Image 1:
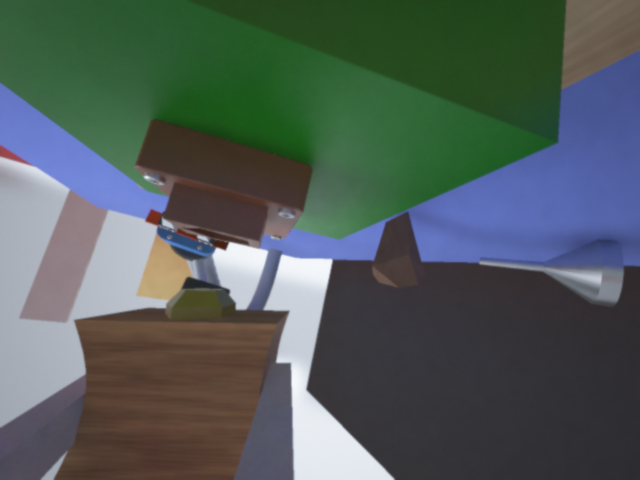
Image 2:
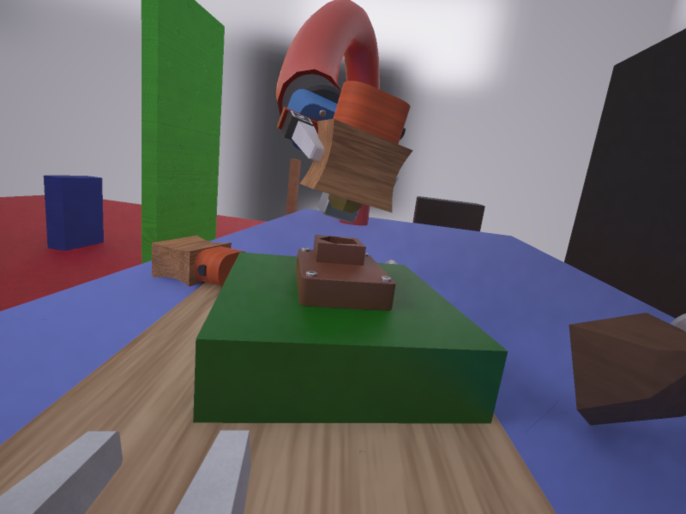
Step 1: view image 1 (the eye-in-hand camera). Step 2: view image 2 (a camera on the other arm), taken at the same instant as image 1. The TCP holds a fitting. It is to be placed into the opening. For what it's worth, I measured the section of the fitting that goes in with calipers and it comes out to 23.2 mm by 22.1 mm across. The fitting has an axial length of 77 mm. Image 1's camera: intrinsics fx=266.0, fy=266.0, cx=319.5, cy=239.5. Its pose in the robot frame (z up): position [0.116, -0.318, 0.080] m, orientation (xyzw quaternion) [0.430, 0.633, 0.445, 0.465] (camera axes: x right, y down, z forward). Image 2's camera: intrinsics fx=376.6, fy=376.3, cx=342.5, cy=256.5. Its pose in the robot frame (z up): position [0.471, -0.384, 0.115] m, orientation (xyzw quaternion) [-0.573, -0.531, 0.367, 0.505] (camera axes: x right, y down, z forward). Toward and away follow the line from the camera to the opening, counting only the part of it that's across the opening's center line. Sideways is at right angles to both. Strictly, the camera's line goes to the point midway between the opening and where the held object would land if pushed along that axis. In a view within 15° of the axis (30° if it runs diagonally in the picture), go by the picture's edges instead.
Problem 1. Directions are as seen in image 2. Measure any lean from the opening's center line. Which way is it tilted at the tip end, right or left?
left
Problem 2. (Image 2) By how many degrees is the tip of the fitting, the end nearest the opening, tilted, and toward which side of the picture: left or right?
11° to the left
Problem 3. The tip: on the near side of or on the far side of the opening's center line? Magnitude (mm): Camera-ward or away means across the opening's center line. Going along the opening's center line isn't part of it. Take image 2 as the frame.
Unclear from this view: probably between 7.0 mm to the near side and 10.0 mm to the far side. I'd look again from closer, or from another side.
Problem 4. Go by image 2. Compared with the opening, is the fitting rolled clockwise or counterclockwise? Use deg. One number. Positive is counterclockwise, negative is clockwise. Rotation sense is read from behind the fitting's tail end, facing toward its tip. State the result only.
13
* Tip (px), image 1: (202, 289)
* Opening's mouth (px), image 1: (219, 236)
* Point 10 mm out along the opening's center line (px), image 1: (212, 262)
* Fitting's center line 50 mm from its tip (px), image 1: (189, 447)
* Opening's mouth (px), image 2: (339, 240)
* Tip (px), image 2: (341, 210)
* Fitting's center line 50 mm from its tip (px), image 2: (364, 137)
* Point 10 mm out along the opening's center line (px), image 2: (340, 225)
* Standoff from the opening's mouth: 20.0 mm
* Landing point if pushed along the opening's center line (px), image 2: (338, 238)
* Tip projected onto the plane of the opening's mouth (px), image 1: (218, 234)
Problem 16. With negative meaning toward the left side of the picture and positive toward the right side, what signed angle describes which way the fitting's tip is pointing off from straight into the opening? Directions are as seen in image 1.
-11°
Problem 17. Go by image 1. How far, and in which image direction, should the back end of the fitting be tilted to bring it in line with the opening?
11° to the left
